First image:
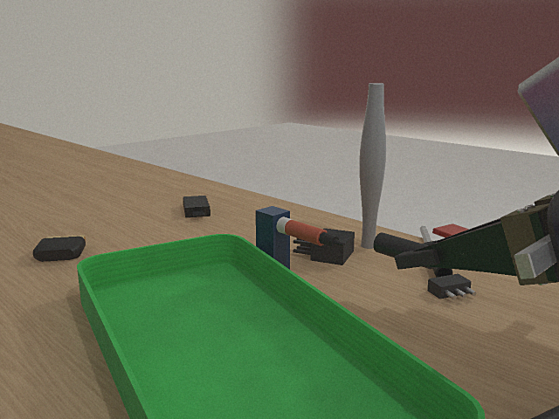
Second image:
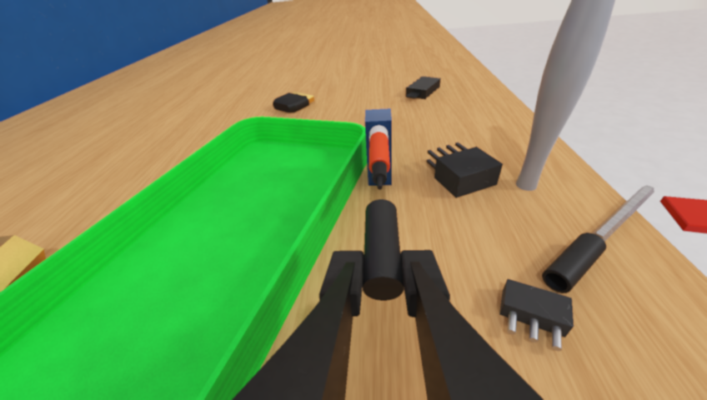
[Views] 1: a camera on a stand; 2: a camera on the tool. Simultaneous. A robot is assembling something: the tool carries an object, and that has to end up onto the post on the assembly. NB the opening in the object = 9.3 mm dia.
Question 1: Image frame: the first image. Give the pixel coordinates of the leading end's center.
[379, 242]
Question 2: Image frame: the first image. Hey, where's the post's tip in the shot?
[343, 244]
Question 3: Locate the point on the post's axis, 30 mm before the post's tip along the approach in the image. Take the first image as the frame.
[382, 257]
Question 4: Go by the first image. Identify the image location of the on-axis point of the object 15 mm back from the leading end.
[400, 248]
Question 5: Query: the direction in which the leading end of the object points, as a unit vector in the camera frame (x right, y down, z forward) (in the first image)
[-0.69, -0.21, 0.69]
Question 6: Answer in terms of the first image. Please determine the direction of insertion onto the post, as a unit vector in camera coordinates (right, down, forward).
[-0.69, -0.21, 0.69]
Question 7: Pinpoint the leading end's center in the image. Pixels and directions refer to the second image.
[381, 210]
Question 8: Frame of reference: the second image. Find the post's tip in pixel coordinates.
[379, 187]
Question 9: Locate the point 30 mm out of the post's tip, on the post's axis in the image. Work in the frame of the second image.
[380, 232]
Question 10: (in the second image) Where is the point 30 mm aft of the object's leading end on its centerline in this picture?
[382, 273]
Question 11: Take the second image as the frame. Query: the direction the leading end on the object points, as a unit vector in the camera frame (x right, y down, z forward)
[0.05, -0.63, 0.77]
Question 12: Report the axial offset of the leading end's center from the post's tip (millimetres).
26.6 mm
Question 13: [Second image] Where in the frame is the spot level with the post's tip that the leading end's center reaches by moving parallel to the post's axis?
[380, 172]
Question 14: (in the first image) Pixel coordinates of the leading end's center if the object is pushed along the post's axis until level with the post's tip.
[344, 231]
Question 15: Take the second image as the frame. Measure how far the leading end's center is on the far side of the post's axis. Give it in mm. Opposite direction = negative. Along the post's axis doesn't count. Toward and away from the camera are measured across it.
-8.6
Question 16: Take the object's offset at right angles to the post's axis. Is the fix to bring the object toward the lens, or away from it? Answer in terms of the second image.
Away from the lens, 8.6 mm.
